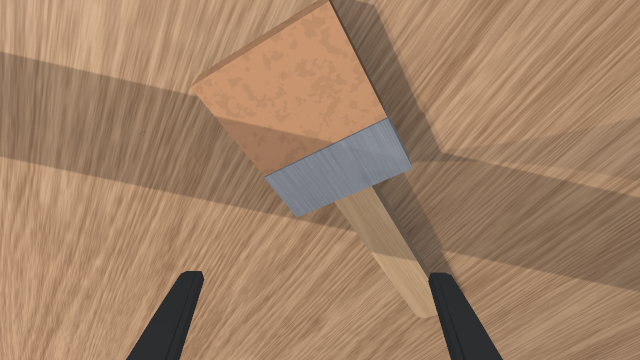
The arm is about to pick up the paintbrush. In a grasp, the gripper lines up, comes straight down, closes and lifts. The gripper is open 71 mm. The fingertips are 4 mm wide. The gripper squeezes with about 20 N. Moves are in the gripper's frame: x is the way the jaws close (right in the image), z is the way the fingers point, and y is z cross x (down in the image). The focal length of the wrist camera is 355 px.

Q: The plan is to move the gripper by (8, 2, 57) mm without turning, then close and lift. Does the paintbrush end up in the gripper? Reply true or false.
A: true

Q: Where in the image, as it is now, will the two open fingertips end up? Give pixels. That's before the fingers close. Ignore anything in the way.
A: (256, 172) and (415, 173)
